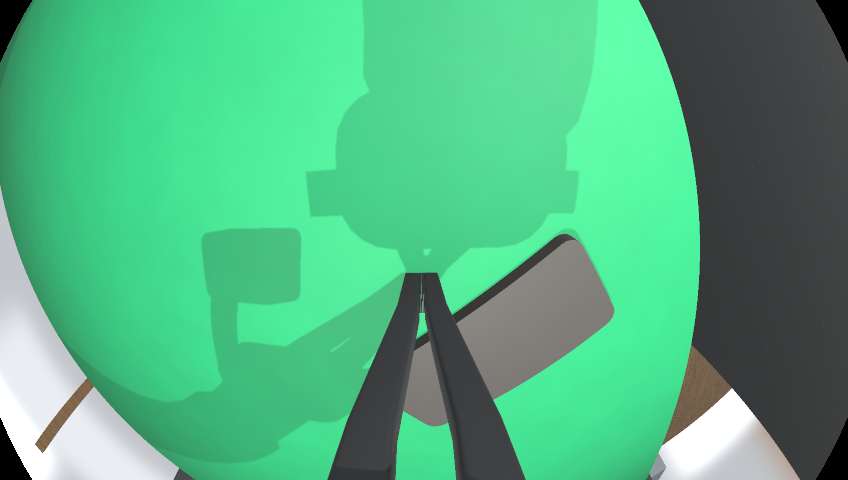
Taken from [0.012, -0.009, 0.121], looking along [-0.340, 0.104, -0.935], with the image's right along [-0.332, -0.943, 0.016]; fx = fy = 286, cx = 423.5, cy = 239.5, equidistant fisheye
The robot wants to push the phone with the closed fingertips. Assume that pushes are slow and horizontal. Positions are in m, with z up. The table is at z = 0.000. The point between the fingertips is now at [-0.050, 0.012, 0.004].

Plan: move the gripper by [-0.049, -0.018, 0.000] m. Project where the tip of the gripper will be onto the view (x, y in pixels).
[482, 343]

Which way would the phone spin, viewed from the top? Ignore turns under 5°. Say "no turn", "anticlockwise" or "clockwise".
no turn
